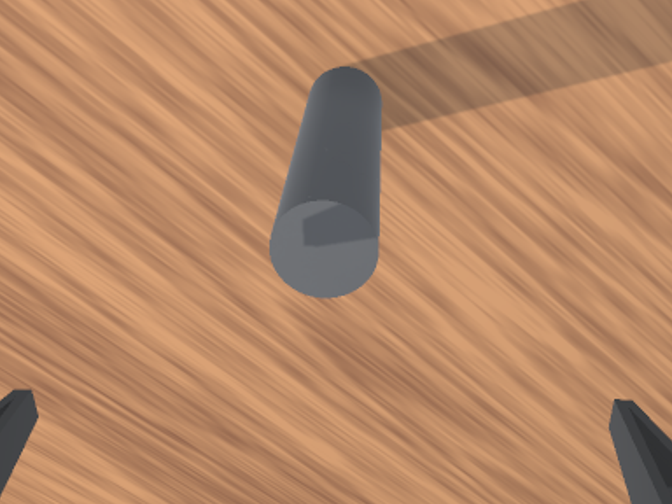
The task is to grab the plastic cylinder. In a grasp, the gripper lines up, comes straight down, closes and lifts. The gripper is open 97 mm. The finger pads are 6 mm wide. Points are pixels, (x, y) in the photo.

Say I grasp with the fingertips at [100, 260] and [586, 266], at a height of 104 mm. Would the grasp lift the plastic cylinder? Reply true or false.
false
